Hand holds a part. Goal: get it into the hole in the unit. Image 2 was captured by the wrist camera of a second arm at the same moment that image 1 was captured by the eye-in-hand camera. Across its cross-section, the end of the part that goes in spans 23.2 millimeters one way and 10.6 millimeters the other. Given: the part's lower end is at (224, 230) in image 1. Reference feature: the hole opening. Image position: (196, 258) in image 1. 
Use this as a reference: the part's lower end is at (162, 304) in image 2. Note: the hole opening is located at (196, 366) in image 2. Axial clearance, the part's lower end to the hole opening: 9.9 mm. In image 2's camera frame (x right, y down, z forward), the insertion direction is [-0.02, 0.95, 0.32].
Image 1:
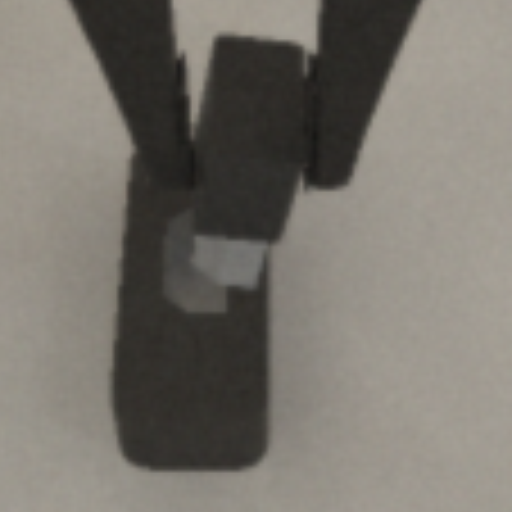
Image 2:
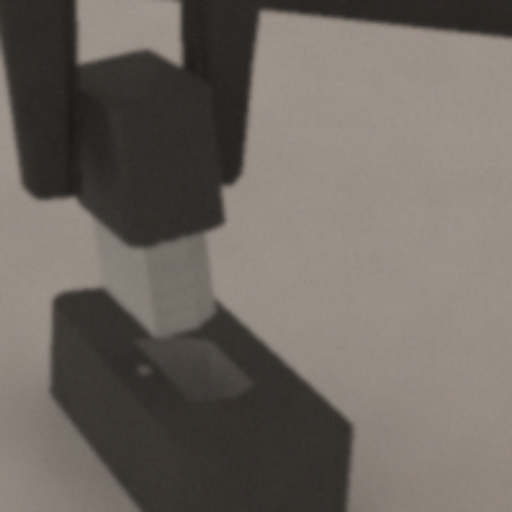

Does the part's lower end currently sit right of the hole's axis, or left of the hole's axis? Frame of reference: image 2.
left
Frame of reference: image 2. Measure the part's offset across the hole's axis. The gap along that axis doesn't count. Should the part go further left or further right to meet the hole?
right
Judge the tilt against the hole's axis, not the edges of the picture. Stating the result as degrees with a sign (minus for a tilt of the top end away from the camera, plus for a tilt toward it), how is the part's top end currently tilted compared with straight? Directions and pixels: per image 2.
+2°
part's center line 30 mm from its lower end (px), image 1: (253, 118)
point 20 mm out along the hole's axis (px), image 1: (191, 186)
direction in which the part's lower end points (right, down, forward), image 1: [-0.17, 0.64, 0.75]
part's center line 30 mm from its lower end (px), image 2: (135, 112)
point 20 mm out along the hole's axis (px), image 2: (203, 240)
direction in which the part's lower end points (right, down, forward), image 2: [0.15, 0.93, 0.33]
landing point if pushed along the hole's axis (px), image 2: (159, 365)
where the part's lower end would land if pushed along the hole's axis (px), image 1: (226, 265)
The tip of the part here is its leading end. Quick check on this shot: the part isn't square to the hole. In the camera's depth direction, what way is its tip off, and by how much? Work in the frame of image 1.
Away from the camera, 3°
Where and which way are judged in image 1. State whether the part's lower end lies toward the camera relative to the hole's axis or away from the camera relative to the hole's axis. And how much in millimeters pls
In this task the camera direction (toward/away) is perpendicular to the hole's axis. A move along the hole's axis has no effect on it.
toward, 2 mm
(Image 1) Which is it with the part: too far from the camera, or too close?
Too close to the camera, 2 mm.
